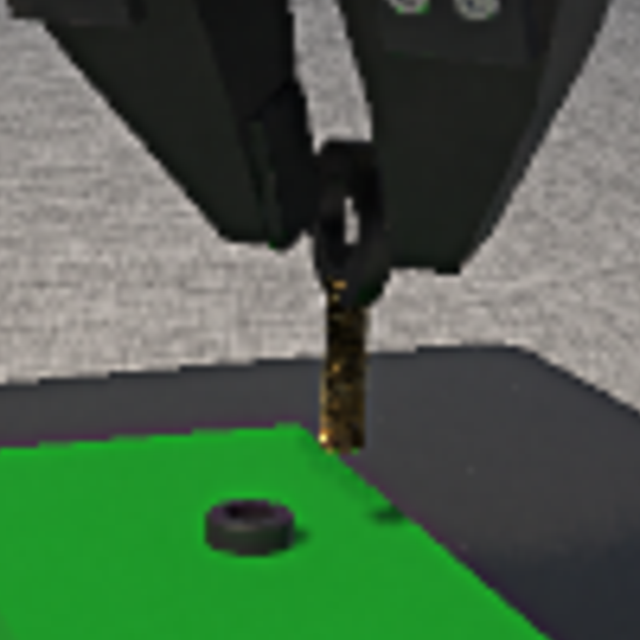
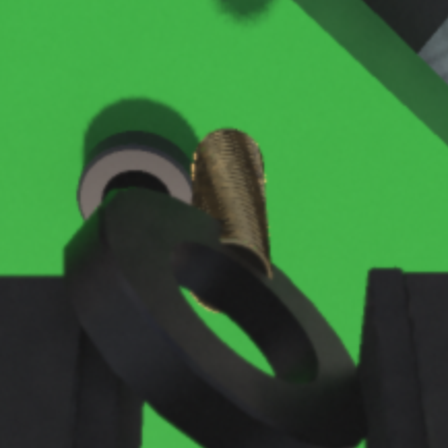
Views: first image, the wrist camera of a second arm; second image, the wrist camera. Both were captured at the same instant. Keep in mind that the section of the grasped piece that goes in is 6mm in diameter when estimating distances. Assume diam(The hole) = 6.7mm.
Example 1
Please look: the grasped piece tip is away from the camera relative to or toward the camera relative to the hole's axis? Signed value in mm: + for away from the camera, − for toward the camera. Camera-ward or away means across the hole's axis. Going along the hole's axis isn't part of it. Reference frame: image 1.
2.3
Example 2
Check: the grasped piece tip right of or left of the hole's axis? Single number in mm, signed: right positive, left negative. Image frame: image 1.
11.5
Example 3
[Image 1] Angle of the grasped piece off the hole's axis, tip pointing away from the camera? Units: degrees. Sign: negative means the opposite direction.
0.0
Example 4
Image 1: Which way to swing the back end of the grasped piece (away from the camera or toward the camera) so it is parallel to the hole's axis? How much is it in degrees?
0.0 degrees
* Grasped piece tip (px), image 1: (341, 447)
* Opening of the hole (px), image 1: (250, 512)
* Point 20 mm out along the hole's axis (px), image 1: (253, 362)
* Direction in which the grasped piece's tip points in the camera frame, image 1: [-0.01, 0.89, 0.46]
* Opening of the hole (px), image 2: (137, 202)
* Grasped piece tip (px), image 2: (228, 159)
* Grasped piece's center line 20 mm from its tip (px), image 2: (229, 262)
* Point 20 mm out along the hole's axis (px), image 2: (117, 303)
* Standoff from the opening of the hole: 8.4 mm
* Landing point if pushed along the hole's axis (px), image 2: (229, 126)
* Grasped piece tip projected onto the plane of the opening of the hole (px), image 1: (339, 509)
